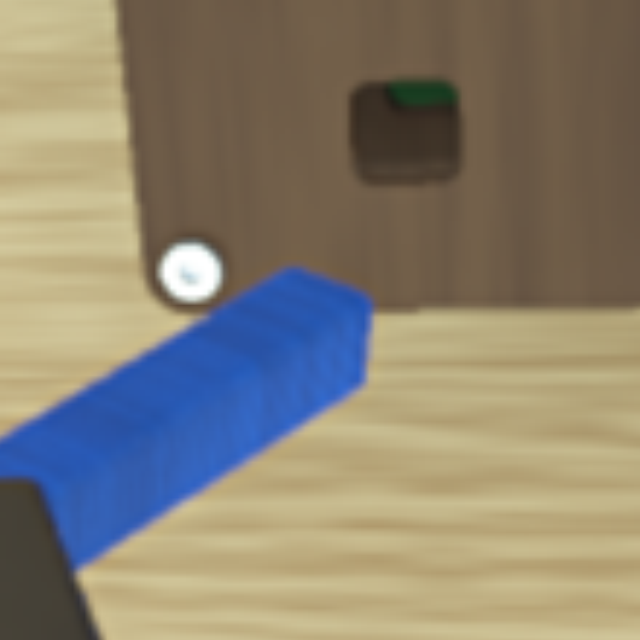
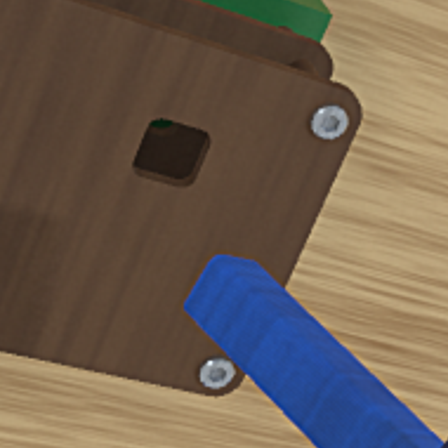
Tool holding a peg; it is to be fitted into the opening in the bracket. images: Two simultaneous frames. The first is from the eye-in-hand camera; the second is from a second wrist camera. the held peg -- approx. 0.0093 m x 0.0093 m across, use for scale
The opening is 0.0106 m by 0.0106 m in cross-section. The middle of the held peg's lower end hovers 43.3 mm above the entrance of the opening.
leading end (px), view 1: (322, 328)
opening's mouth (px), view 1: (405, 132)
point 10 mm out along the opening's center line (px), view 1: (388, 171)
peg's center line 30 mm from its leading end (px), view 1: (84, 475)
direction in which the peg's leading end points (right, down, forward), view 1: [0.72, -0.45, 0.53]
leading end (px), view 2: (221, 286)
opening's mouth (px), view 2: (171, 153)
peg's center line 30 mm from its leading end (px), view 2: (358, 423)
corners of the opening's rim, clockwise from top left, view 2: (152, 114), (215, 133), (191, 191), (128, 173)
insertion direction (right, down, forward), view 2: [-0.30, -0.45, 0.84]
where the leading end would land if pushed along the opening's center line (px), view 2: (173, 149)
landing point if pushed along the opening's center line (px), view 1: (405, 141)
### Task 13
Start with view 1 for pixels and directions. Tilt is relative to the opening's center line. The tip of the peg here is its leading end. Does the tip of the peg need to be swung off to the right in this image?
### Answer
No.
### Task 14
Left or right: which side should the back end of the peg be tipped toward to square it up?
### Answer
Right
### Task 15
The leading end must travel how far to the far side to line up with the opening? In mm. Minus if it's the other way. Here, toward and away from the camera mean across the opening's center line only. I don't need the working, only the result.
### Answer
-0.7
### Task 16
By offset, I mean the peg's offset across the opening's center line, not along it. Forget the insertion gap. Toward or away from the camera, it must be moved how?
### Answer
Toward the camera
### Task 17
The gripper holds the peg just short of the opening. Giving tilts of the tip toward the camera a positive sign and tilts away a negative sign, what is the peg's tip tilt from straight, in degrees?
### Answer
+11°
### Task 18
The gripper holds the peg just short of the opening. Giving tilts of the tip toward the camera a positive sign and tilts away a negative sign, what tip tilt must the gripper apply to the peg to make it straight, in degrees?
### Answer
-11°
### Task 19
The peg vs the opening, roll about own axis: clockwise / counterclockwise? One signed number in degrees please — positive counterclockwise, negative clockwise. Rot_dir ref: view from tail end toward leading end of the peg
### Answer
-9
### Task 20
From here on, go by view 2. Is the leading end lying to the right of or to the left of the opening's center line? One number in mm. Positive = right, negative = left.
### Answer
0.5
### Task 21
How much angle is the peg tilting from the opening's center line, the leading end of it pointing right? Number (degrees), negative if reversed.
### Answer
-20
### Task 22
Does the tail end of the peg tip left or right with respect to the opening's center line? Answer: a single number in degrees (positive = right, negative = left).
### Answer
20
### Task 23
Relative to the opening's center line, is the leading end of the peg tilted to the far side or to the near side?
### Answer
near side
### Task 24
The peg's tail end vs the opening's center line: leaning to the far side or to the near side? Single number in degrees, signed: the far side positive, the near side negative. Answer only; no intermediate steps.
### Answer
17
